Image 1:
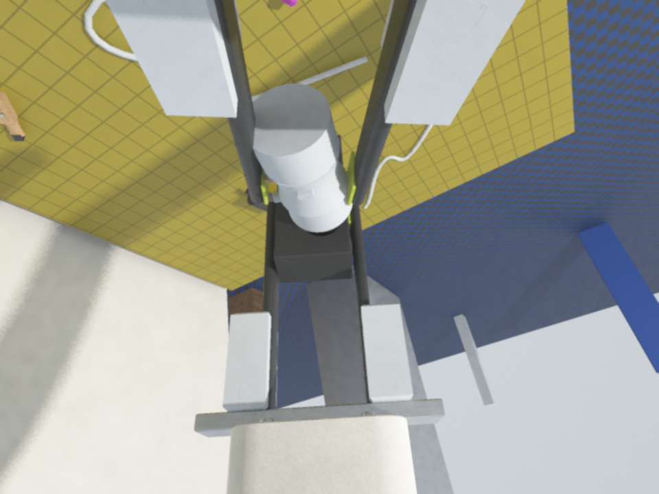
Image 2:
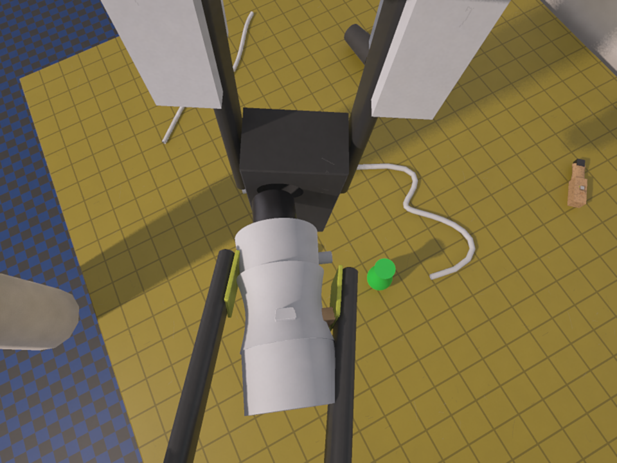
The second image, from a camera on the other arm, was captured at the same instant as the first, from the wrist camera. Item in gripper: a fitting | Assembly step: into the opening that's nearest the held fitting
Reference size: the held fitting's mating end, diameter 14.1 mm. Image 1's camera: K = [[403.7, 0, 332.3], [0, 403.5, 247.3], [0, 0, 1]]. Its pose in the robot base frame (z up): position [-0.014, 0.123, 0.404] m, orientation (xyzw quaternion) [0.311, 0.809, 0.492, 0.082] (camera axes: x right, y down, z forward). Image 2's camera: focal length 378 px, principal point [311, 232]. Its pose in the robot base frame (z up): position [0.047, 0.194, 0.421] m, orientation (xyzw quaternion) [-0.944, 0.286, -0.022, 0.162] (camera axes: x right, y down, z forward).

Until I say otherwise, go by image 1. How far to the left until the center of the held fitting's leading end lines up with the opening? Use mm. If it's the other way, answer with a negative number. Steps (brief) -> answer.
Leading end at [326, 217], opening at [321, 222]
Gap along the axis ≈ 3.3 mm
Pushed straight in, it lands at [327, 222]
Its miss has a component of 5.3 px to the right
Scale that way ≈ 2.3 px/mm
Offset = 5.3 / 2.3 = 2.3 mm
So: 2.3
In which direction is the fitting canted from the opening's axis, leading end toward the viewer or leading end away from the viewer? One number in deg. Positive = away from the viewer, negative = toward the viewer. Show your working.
Leading end at [326, 217]
50 mm back along its center line: [297, 146]
If it were straight, that would be at [317, 118]
The difference has a component of 21.3 px toward the viewer
At about 1.99 px/mm, that's 21.3 / 1.99 = 10.7 mm
Its back end leans asin(10.7 / 50) = 12° that way, so its leading end points away from the viewer
So: 12
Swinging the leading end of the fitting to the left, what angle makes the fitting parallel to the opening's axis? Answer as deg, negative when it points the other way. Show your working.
Leading end at [326, 217]
50 mm back along its center line: [297, 146]
If it were straight, that would be at [317, 118]
The difference has a component of 21.9 px to the left
At about 3.12 px/mm, that's 21.9 / 3.12 = 7.0 mm
Its back end leans asin(7.0 / 50) = 8° that way, so its leading end points to the right
So: 8
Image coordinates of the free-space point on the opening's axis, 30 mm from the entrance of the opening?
[315, 170]
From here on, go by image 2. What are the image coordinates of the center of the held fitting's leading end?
[272, 200]
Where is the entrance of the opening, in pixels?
[280, 191]
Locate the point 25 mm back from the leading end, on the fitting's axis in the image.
[280, 271]
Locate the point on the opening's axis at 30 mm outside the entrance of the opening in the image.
[277, 281]
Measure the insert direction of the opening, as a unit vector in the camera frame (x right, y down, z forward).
[0.02, -0.97, 0.22]
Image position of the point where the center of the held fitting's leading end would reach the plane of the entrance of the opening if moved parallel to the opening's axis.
[273, 190]
